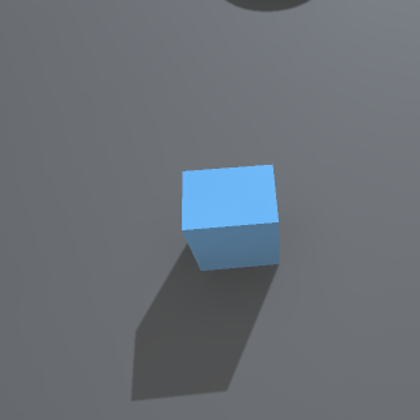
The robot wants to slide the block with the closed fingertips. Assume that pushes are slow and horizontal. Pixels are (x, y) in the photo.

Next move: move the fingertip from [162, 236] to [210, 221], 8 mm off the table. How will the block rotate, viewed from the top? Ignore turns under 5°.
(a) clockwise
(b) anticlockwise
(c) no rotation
a

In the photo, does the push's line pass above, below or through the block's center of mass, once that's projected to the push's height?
Above it

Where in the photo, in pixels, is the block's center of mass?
[234, 221]

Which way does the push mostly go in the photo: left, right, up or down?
right
